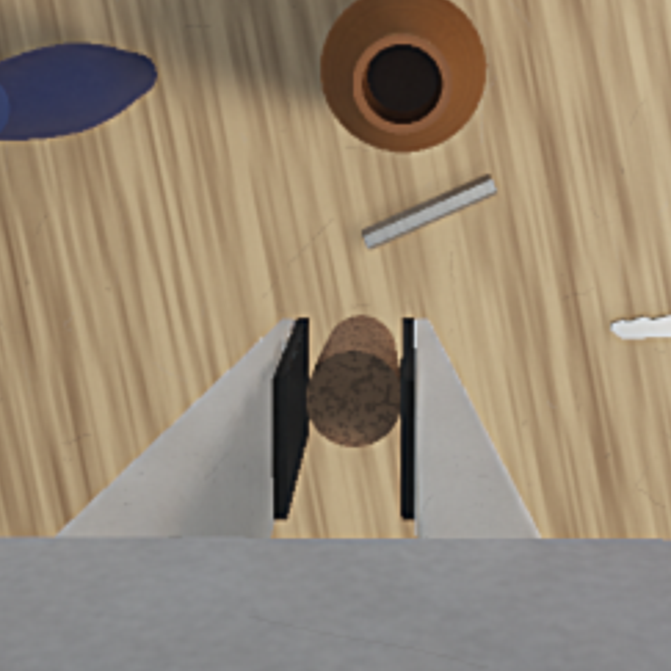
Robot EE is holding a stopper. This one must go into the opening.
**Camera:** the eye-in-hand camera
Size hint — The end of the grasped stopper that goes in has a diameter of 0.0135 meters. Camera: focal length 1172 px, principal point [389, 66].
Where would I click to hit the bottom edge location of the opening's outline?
[402, 124]

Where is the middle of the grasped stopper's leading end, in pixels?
[361, 350]

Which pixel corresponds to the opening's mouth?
[402, 84]

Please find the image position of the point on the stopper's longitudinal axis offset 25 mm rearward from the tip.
[355, 392]

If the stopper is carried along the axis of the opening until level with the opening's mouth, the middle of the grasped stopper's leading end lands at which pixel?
[362, 339]

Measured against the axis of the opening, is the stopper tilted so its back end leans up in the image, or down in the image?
Up

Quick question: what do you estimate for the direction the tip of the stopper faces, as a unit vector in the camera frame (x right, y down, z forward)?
[0.01, -0.01, 1.00]

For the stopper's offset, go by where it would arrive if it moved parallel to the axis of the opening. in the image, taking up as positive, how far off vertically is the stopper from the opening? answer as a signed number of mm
-45 mm

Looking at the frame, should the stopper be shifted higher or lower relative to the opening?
Higher

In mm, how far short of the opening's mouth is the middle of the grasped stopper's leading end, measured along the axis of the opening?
Hard to tell when looking along the axis: roughly 0 to 20 mm. A side view would help.
